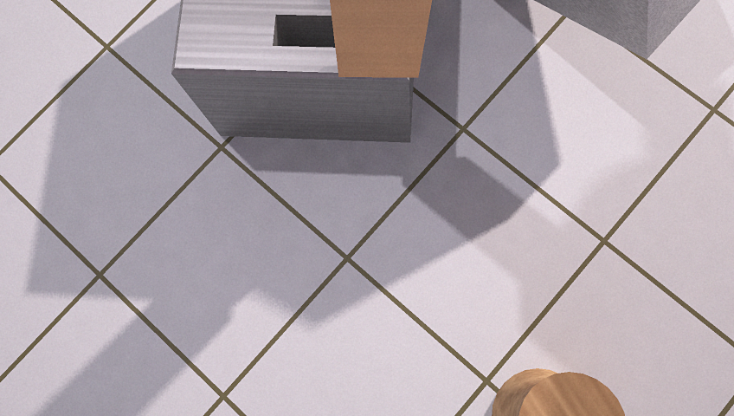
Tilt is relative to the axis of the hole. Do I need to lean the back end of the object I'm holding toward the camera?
No.

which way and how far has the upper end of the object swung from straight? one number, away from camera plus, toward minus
-3°

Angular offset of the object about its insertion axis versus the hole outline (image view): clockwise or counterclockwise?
counterclockwise

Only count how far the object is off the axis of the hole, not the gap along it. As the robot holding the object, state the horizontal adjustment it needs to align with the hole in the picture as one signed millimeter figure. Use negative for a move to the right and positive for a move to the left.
+9.5 mm

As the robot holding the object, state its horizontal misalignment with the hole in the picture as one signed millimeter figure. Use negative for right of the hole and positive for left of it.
-9.5 mm

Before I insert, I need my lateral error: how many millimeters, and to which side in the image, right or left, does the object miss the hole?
9.5 mm, right

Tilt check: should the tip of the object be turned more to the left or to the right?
right

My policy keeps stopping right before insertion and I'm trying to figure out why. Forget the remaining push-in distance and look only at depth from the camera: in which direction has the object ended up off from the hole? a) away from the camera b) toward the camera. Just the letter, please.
b

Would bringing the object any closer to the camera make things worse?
Yes

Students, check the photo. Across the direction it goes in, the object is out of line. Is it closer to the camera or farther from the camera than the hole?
Closer
